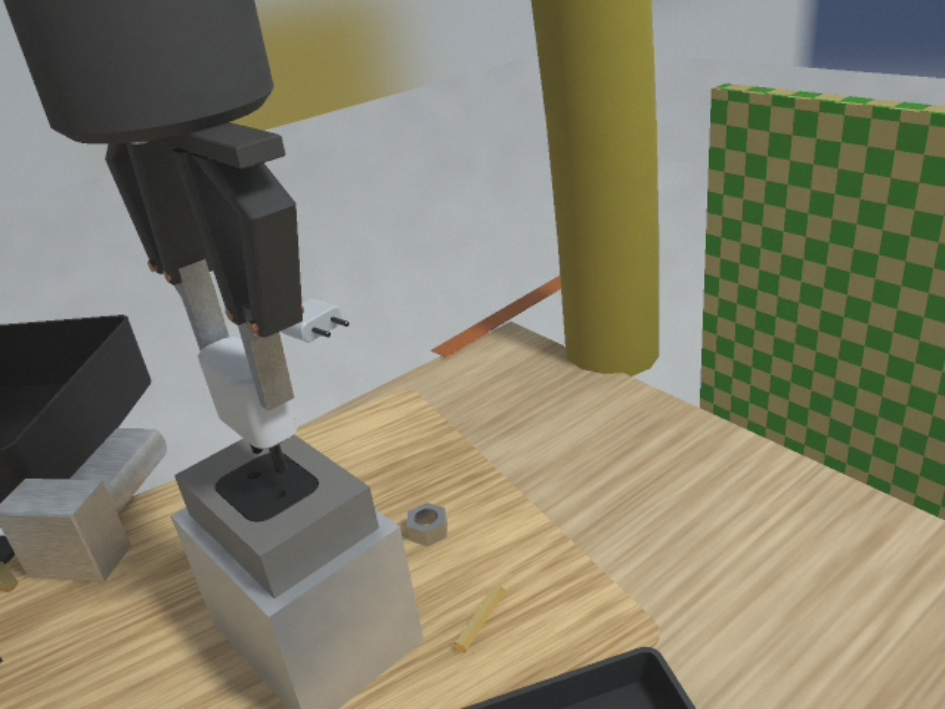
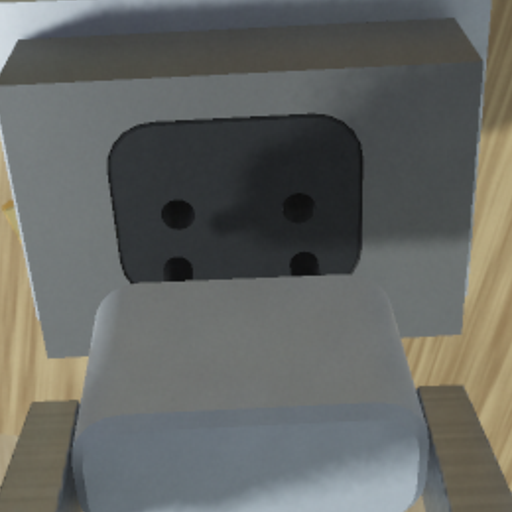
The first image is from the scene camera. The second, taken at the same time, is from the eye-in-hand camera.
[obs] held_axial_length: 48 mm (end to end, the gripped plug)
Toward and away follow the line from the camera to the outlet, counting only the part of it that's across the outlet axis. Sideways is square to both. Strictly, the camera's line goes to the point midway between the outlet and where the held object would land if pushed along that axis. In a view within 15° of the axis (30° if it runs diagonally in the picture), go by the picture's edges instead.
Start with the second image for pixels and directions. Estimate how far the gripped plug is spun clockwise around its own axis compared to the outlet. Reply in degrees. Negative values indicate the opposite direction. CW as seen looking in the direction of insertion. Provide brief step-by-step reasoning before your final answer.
Across its leading end, its midline runs from x=164, y=268 to x=317, y=261
Matched to the outlet, that would run from x=164, y=269 to x=317, y=260
So it's rolled about 1° clockwise
Answer: 1
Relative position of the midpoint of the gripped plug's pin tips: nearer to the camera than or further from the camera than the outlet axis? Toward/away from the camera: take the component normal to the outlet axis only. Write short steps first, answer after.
The second image: leading end at x=241, y=265, outlet at x=238, y=211
The first image: leading end at x=269, y=460, outlet at x=266, y=484
Let g be the gap along the axis, d the offset away from the second image's camera, and s the offset to the right in the second image
s ≈ 0.1 mm
In the second image it looks 8.1 mm out along the axis: 0.46 g + 0.89 d = 8.1
In the first image it looks 8.5 mm out along the axis: 0.81 g + 0.19 d + 0.55 s = 8.5
Solving: g = 9.4 mm, d = 4.2 mm
Answer: Further
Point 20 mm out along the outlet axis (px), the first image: x=253, y=444
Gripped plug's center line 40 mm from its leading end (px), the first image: x=242, y=375
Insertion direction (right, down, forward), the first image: [0.11, 0.86, 0.50]
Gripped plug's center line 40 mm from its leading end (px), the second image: x=250, y=435
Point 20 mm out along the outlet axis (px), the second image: x=241, y=277
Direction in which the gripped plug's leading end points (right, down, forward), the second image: [-0.06, -0.53, 0.84]
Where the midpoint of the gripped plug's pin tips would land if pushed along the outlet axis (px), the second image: x=240, y=234
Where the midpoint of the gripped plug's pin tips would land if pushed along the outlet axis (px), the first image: x=275, y=479
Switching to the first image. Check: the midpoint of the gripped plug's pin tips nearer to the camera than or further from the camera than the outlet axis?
Further
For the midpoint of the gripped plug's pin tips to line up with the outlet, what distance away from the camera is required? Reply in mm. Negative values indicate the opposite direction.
-1.5
